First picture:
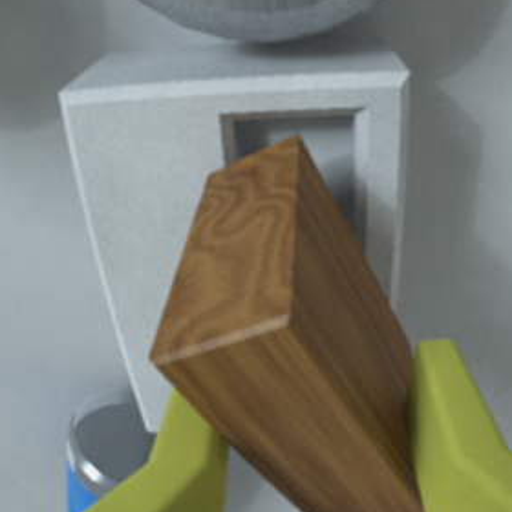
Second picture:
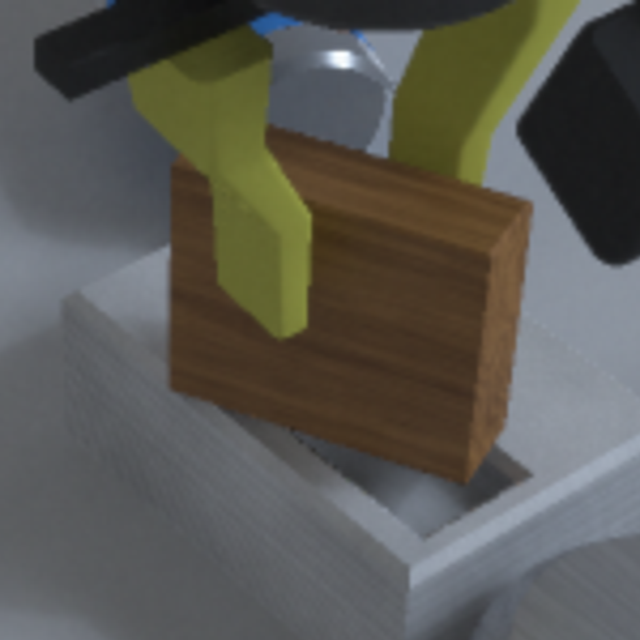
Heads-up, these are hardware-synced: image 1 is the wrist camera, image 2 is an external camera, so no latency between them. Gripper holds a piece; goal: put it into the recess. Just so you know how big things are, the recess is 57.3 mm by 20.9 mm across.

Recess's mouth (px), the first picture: (300, 264)
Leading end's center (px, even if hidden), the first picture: (321, 268)
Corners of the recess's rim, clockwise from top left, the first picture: (231, 124), (357, 118), (351, 367), (256, 371)
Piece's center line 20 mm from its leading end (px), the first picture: (322, 344)
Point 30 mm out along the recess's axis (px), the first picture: (304, 379)
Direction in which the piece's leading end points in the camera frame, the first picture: [0.06, -0.48, 0.87]
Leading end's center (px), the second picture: (335, 410)
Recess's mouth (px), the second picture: (353, 407)
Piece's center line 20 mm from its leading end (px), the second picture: (342, 309)
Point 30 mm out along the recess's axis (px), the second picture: (365, 260)
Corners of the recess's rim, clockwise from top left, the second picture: (195, 343), (290, 294), (517, 474), (422, 529)
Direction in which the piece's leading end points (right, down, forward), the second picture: [-0.03, 0.65, 0.76]
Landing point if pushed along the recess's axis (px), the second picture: (335, 416)
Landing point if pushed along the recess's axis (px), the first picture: (320, 264)

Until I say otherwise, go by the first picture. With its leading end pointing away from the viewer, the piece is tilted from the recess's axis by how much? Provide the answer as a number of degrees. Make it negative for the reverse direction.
-3

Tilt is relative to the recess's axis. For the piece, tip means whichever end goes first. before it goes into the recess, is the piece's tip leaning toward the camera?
yes

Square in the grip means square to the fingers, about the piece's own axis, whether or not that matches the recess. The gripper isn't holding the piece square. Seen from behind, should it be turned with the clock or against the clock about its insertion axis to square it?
It should be turned with the clock.

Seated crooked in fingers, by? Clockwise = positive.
-28°

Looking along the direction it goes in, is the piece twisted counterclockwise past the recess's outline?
Yes.

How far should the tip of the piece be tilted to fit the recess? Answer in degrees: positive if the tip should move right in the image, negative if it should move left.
-2°
